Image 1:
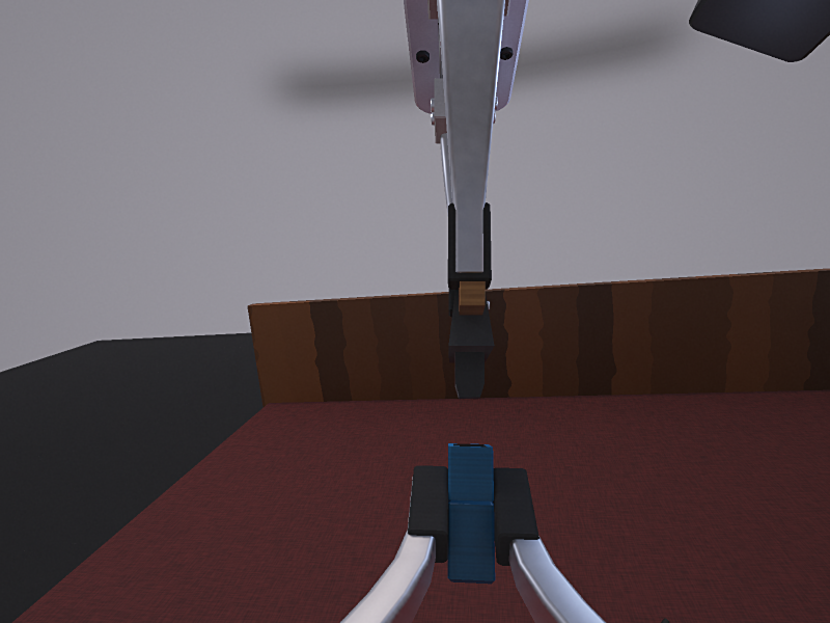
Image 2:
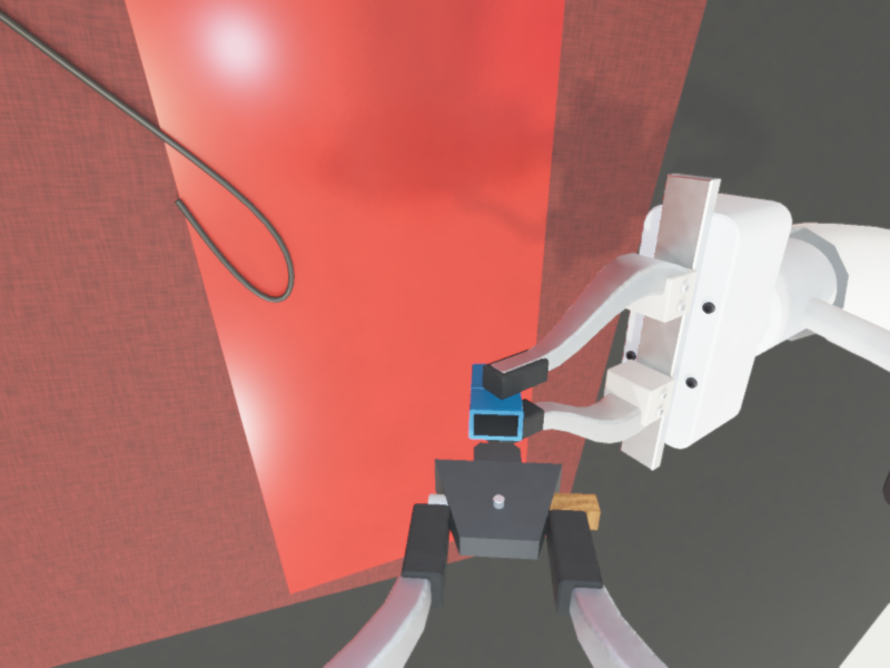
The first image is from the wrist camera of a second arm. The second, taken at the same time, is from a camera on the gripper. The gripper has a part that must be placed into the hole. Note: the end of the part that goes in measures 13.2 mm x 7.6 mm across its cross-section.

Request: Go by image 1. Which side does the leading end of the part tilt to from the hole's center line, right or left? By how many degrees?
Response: 0 degrees

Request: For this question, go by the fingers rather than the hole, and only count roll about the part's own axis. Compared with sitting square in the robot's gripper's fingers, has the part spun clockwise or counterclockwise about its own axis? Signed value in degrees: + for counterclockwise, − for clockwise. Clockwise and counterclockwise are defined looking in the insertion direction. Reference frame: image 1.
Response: 0

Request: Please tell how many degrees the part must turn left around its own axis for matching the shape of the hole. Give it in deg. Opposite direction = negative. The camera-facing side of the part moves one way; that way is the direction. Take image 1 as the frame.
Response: 0
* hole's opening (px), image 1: x=469, y=445
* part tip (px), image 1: x=469, y=398
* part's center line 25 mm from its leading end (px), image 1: x=468, y=307
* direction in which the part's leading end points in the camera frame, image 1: [-0.02, 0.97, -0.23]
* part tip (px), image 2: x=496, y=450
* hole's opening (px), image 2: x=495, y=425
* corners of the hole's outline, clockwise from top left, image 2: x=473, y=413, x=518, y=415, x=517, y=437, x=473, y=435
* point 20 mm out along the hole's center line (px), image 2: x=496, y=468
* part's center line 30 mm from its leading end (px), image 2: x=498, y=530
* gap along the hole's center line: 12.3 mm
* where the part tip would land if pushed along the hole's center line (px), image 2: x=495, y=425
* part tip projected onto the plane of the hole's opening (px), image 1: x=469, y=445
